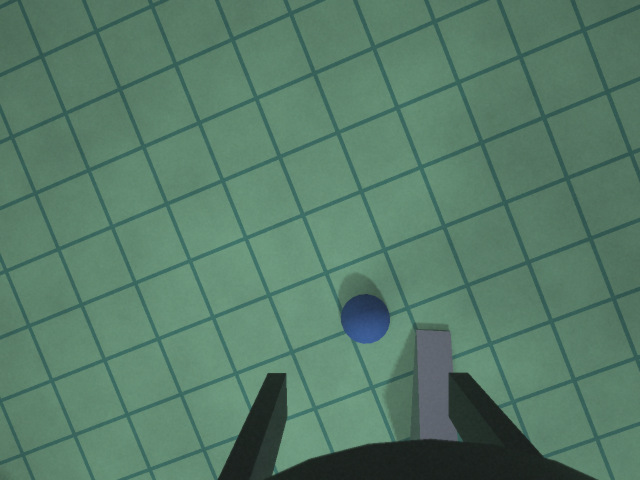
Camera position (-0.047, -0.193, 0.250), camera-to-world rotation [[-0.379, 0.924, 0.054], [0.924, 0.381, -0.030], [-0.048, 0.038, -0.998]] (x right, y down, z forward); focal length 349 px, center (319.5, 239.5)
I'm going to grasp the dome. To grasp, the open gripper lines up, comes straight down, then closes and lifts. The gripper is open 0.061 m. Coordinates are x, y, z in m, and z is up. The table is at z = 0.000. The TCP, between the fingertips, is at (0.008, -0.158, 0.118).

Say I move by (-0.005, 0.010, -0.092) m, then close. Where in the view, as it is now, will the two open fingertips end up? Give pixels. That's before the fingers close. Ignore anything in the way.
(324, 324) and (419, 323)

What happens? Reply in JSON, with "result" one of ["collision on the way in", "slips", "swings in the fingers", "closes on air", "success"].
{"result": "closes on air"}
